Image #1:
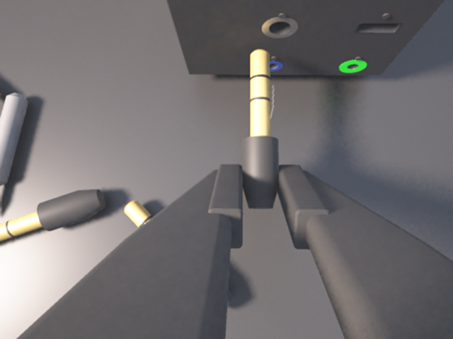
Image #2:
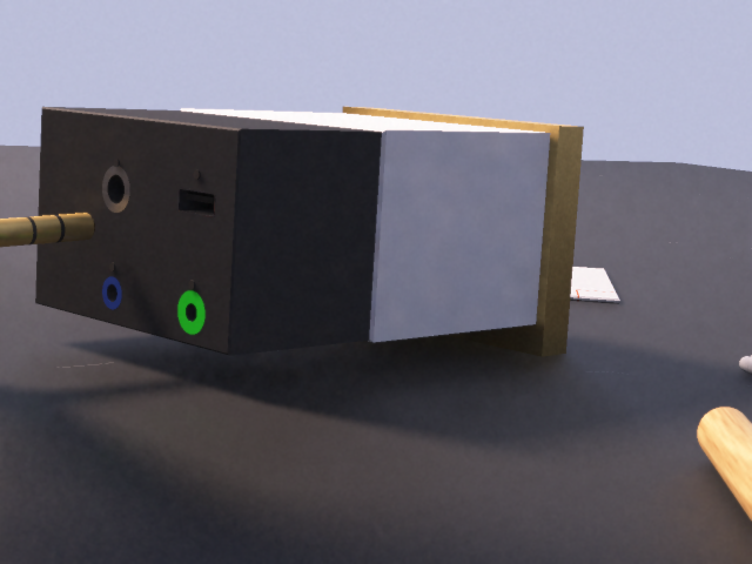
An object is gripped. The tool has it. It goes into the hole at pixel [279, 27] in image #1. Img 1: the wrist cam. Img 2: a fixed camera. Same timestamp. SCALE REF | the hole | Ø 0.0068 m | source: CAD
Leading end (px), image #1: [260, 52]
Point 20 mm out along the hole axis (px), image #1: [280, 88]
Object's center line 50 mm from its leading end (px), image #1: [260, 203]
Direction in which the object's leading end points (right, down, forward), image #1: [0.01, -0.99, 0.16]
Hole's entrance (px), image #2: [116, 189]
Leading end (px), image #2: [89, 226]
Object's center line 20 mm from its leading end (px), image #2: [15, 231]
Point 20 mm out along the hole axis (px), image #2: [42, 190]
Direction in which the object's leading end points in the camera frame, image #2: [0.71, -0.09, 0.70]
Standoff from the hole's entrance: 3.1 mm
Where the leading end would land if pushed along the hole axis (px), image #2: [100, 225]
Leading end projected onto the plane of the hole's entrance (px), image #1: [260, 44]

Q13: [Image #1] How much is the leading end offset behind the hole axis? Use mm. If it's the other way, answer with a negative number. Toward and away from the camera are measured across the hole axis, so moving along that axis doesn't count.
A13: +8.7

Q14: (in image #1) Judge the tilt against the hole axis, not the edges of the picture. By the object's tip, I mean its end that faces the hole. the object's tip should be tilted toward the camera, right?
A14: no

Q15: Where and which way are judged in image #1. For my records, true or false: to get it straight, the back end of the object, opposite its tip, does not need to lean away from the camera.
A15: True

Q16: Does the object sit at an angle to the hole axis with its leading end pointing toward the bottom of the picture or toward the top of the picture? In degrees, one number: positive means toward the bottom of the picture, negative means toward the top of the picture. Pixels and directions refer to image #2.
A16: -2

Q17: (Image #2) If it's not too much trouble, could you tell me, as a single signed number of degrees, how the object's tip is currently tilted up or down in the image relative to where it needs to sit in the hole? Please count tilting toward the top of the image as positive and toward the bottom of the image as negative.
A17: +2°

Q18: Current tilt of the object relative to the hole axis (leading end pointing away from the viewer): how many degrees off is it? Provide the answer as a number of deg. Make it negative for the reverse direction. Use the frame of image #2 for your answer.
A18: 0

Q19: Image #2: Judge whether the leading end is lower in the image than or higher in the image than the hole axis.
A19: Lower
